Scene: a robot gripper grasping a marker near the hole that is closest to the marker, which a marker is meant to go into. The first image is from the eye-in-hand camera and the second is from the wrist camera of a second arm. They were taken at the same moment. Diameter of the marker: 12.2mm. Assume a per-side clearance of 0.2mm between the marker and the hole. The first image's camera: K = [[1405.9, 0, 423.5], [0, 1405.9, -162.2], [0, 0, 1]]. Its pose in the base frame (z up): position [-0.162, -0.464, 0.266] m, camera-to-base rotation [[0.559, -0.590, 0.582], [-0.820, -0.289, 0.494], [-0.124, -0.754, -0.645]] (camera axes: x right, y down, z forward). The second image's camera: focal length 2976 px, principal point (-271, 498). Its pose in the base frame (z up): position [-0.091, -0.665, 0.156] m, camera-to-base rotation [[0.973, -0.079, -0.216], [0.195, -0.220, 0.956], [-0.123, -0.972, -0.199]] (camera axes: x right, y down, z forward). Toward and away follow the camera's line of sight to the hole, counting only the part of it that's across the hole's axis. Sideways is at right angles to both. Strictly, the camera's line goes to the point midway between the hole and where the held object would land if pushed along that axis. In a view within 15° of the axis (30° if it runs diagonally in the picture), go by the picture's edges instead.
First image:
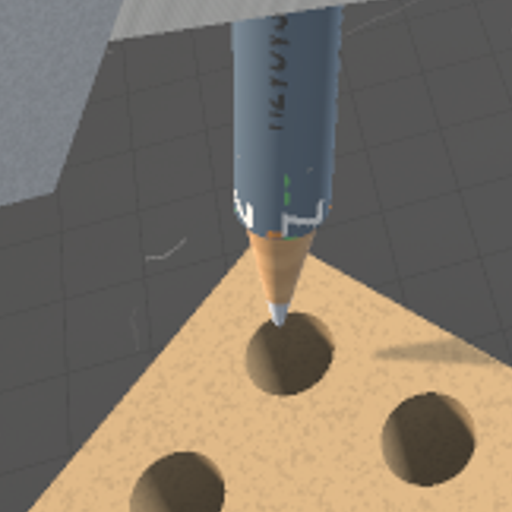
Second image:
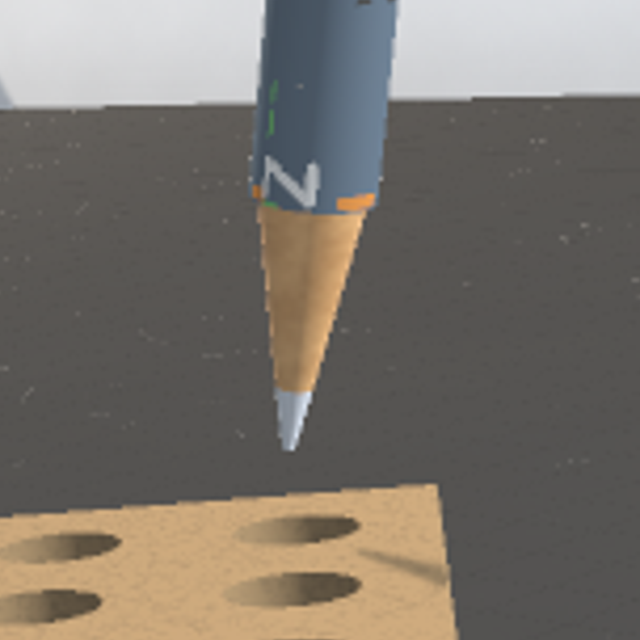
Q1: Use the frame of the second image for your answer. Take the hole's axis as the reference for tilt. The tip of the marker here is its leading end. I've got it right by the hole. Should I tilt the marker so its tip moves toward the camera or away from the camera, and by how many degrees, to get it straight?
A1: Tip toward the camera, 7.6°
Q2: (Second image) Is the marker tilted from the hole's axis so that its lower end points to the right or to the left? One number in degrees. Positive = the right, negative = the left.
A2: -9.8
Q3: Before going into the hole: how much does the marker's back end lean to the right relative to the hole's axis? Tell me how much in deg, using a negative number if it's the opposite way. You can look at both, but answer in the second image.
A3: 9.8
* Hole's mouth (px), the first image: (289, 353)
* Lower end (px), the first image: (278, 322)
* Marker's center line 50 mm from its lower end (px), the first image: (286, 61)
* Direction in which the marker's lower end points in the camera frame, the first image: [-0.08, 0.80, 0.59]
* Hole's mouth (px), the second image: (296, 530)
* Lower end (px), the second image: (288, 448)
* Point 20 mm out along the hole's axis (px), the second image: (279, 331)
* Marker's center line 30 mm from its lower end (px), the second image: (317, 150)
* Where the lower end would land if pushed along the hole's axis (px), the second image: (295, 530)
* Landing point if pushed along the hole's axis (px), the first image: (290, 354)
